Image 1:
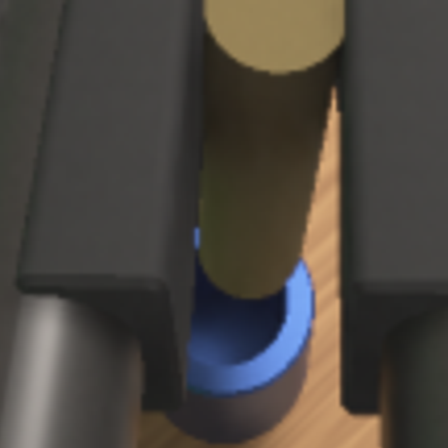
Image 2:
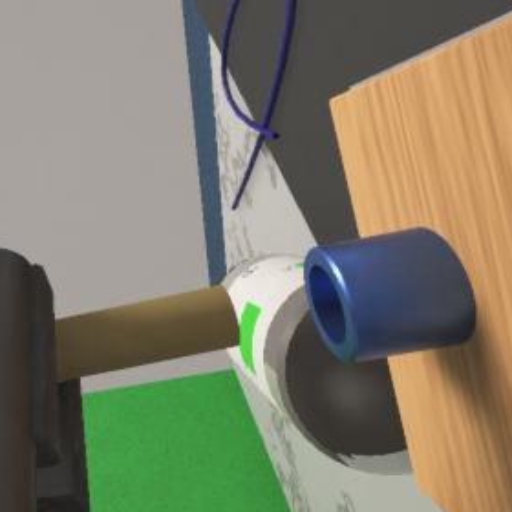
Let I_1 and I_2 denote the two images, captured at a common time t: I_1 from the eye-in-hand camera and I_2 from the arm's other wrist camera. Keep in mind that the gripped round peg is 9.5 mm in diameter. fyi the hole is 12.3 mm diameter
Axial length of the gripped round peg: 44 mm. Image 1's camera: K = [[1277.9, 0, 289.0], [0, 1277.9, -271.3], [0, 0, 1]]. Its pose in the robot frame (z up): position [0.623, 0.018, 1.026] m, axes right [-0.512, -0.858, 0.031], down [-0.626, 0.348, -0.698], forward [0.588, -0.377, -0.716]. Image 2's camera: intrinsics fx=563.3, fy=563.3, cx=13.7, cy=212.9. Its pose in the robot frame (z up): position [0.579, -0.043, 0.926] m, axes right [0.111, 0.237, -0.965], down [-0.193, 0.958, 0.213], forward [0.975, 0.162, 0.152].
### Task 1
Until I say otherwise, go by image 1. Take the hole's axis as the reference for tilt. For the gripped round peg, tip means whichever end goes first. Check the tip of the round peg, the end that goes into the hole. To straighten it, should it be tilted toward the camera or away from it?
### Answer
Toward the camera

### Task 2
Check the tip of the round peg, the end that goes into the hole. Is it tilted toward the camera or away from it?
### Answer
Away from it

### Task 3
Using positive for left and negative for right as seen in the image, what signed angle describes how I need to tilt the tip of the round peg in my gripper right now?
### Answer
-1.8°

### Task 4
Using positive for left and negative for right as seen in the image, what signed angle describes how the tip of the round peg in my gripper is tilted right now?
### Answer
1.8°
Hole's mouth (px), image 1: [226, 300]
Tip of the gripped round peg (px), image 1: [250, 244]
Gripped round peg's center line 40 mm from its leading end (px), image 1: [274, 31]
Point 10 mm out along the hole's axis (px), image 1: [226, 260]
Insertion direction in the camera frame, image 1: [-0.03, 0.70, 0.72]
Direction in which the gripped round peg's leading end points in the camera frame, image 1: [-0.06, 0.66, 0.75]
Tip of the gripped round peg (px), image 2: [229, 315]
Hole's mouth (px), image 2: [326, 304]
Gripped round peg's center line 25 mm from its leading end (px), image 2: [68, 347]
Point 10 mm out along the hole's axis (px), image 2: [258, 316]
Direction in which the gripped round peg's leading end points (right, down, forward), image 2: [0.97, -0.22, -0.09]
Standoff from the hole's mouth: 14.6 mm
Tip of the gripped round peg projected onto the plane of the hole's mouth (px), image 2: [329, 297]
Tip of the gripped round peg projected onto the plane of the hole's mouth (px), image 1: [249, 304]

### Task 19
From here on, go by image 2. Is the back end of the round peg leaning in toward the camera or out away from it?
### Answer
toward

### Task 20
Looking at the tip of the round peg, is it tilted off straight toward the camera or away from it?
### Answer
Away

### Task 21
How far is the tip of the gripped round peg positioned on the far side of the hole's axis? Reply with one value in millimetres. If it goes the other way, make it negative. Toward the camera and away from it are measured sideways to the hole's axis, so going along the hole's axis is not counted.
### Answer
-2.0

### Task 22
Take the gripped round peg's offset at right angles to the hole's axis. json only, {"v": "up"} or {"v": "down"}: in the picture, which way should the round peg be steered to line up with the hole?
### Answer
{"v": "down"}

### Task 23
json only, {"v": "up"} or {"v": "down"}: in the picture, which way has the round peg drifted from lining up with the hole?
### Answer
{"v": "up"}
